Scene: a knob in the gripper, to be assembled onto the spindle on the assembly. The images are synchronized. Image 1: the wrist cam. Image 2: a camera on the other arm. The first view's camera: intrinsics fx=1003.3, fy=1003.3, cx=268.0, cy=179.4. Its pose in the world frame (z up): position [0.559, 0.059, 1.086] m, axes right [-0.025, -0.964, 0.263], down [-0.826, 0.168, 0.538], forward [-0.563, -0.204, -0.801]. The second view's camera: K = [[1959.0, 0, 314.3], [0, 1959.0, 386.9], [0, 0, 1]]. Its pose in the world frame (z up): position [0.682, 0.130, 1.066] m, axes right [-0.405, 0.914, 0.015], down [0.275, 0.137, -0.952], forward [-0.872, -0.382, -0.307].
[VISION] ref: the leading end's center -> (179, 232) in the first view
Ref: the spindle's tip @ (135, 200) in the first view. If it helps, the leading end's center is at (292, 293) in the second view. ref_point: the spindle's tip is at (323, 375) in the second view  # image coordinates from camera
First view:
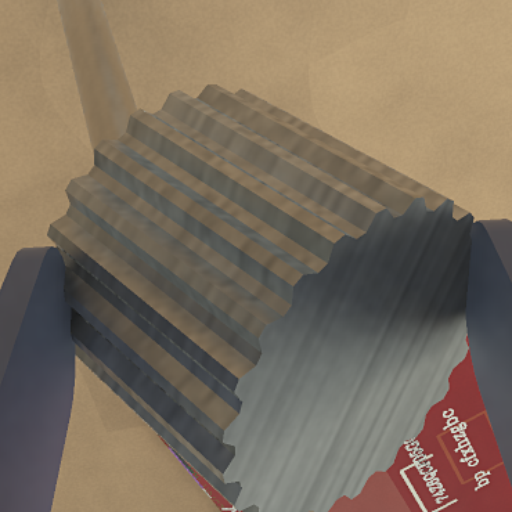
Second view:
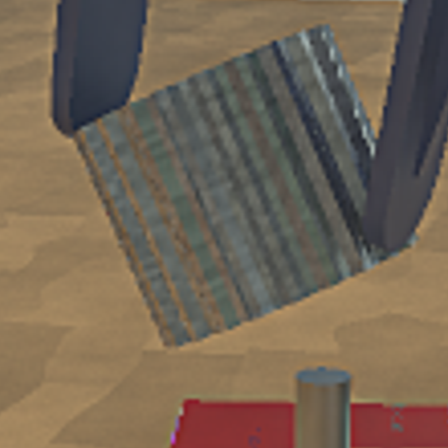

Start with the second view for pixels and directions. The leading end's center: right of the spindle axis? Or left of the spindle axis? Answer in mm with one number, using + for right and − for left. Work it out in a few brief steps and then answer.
Leading end at (292, 293), spindle at (323, 375)
Gap along the axis ≈ 9.1 mm
Pushed straight on, it lands at (291, 377)
Its miss has a component of 32.2 px left
Scale that way ≈ 9.51 px/mm
Offset = 32.2 / 9.51 = 3.4 mm
=> -3.4
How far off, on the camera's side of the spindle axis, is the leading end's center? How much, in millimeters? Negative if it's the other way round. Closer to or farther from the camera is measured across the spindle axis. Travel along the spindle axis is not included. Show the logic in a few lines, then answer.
The second view: leading end at (292, 293), spindle at (323, 375)
The first view: leading end at (179, 232), spindle at (135, 200)
Let g be the gap along the axis, d the offset away from the second view's camera, and s the offset to the right in the second view
s ≈ -3.4 mm
In the second view it looks 8.5 mm out along the axis: 0.95 g + 0.3 d = 8.5
In the first view it looks 3.9 mm out along the axis: 0.58 g + 0.78 d + 0.23 s = 3.9
Solving: g = 9.2 mm, d = -0.9 mm
=> 0.9
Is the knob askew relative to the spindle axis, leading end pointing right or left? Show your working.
Leading end at (292, 293)
20 mm back along its center line: (215, 114)
If it were straight, that would be at (294, 100)
The difference has a component of 80.2 px left
At about 9.87 px/mm, that's 80.2 / 9.87 = 8.1 mm
Its back end leans asin(8.1 / 20) = 24° that way, so its leading end points right
=> right
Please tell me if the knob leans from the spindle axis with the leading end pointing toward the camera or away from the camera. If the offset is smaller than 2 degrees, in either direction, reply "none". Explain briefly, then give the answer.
If it were straight, the knob would be seen about 75° from end-on
It's seen about 86° from end-on
Its back end leans 86 - 75 = 11° away from the camera, so its leading end points toward the camera
=> toward
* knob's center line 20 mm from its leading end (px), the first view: (332, 342)
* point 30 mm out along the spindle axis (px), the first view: (198, 421)
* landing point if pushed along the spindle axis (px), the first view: (161, 178)
